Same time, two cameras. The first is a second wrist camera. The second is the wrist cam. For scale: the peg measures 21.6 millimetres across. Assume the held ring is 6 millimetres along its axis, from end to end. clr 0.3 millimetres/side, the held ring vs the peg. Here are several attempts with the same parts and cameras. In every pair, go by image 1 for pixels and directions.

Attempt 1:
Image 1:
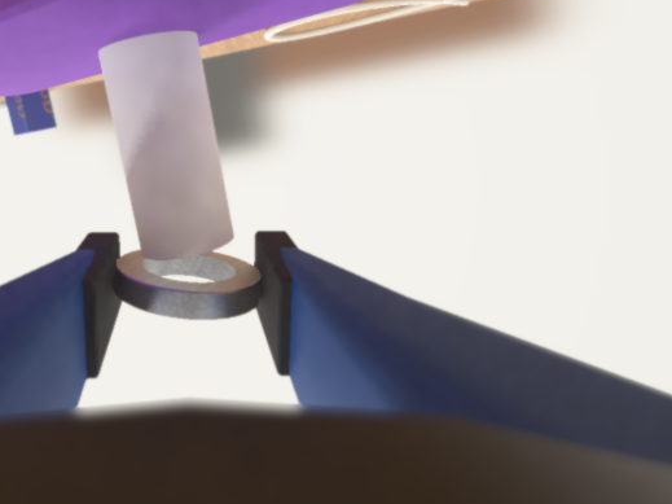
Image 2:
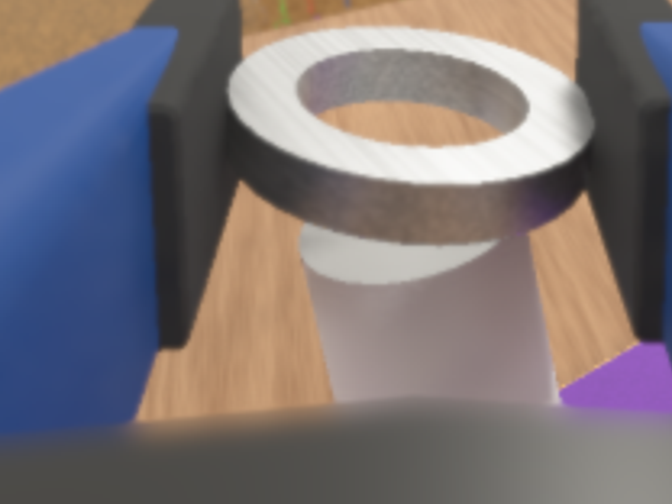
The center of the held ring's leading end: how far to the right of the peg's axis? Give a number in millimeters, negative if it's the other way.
-0.8
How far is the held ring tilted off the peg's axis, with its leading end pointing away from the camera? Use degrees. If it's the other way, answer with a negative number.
0
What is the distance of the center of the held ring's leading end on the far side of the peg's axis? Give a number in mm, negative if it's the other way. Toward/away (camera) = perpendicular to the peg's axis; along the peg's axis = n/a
2.0
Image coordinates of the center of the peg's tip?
[188, 243]
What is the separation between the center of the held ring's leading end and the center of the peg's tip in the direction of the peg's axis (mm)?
5.9

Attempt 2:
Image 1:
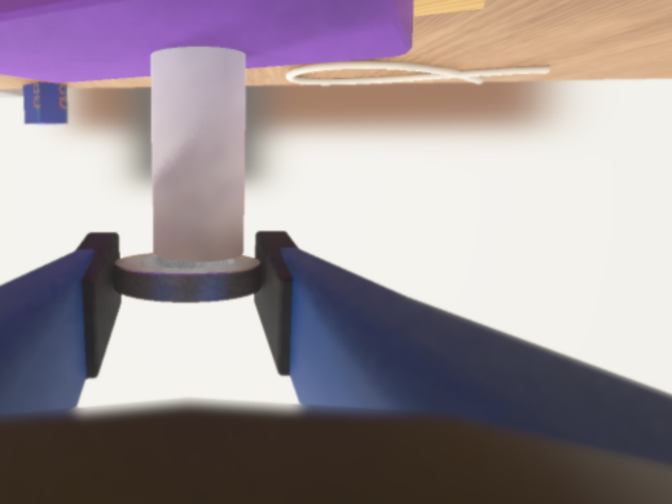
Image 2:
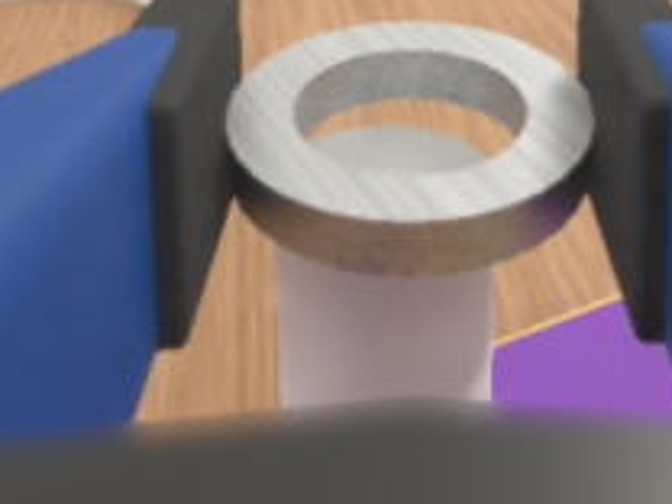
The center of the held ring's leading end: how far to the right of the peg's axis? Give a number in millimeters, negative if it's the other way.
-2.5
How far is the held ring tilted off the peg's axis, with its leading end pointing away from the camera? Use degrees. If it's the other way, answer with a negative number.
5
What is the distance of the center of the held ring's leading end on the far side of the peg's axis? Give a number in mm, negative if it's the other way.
-0.8
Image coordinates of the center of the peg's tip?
[198, 250]
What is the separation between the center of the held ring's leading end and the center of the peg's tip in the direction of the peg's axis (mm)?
2.2

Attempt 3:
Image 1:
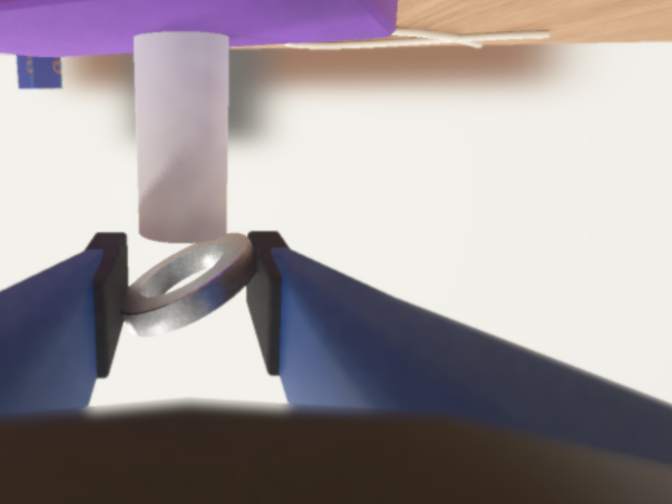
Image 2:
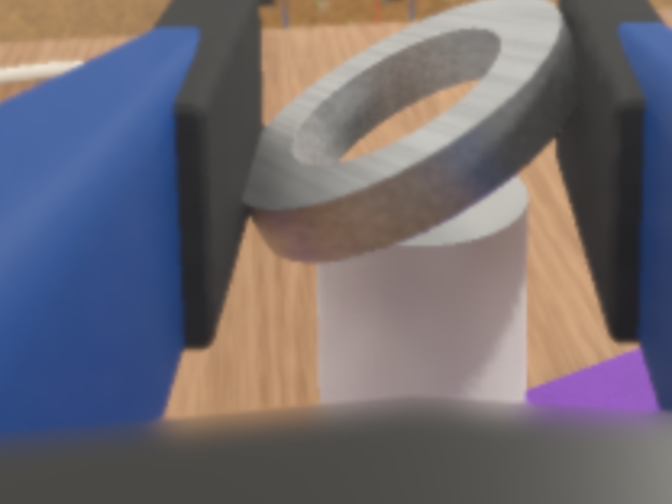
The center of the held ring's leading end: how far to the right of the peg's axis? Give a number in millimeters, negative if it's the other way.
-0.3
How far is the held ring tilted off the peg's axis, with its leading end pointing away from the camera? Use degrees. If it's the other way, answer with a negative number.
2
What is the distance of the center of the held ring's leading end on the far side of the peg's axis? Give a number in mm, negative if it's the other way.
-5.8
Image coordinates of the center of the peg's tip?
[183, 230]
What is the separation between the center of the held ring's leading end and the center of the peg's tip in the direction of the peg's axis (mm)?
7.8

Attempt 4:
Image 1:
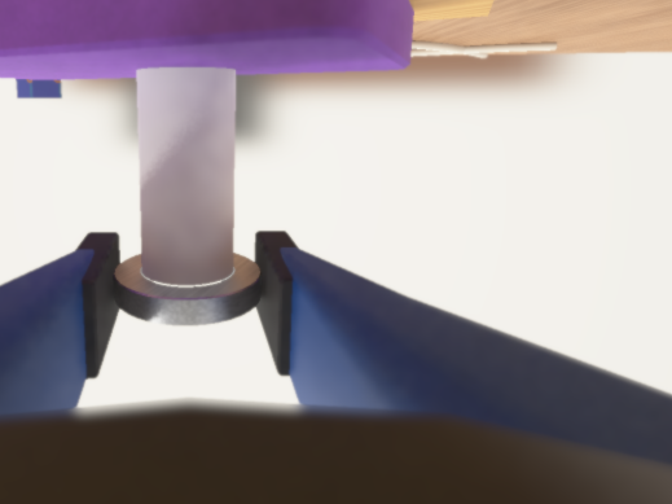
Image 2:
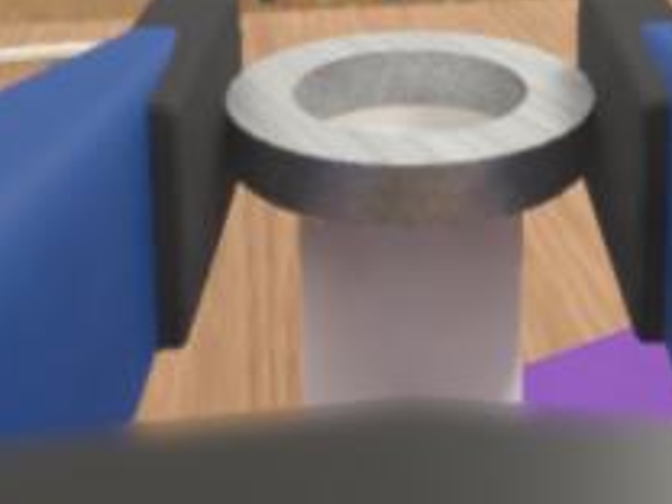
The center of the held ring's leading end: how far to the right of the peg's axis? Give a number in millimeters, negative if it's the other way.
0.0
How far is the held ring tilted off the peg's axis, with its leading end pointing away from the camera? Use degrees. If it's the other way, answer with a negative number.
0
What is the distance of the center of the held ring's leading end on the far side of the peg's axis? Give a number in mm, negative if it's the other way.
0.0
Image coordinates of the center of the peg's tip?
[187, 268]
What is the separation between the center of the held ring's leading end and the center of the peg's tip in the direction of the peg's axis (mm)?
0.1

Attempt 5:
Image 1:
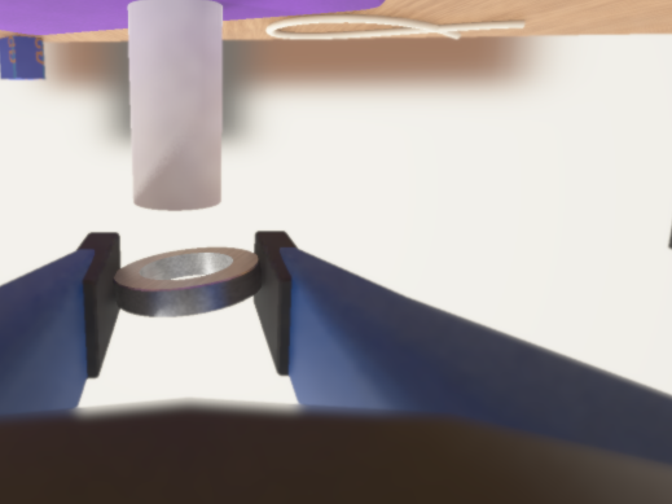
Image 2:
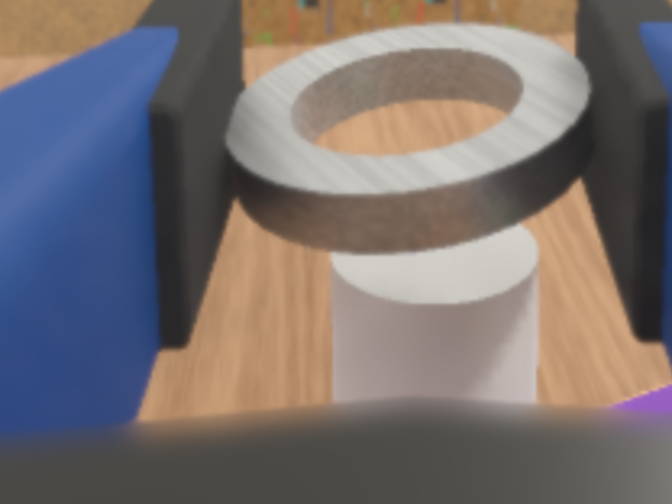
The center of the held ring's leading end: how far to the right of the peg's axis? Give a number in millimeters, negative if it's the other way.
2.0
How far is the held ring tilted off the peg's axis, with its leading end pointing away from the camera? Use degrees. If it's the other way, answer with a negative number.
5
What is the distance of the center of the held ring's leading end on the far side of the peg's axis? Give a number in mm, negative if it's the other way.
-7.5
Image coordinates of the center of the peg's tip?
[177, 200]
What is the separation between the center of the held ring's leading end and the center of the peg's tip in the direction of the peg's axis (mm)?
13.9

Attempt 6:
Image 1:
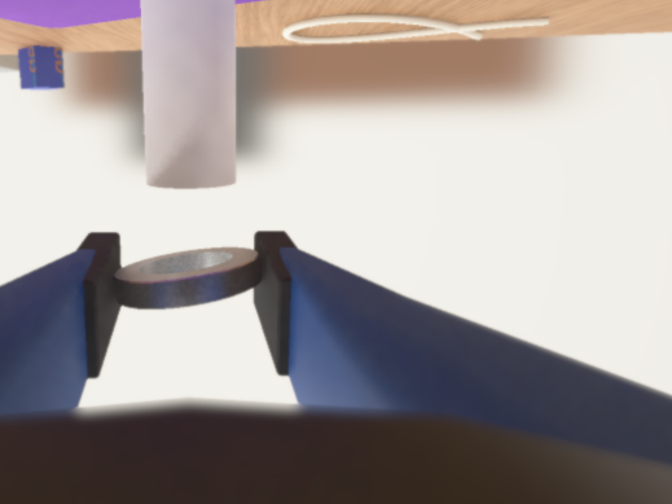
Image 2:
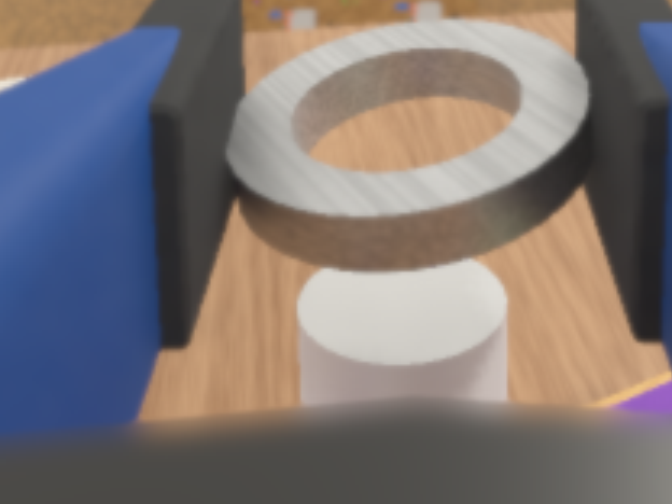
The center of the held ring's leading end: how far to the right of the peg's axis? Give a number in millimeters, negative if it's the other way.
-1.6
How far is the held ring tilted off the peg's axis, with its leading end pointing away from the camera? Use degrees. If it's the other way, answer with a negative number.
7
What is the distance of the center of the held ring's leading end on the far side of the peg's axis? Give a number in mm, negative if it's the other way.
-4.9
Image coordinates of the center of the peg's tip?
[191, 182]
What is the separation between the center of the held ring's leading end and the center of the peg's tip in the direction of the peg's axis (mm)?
18.3
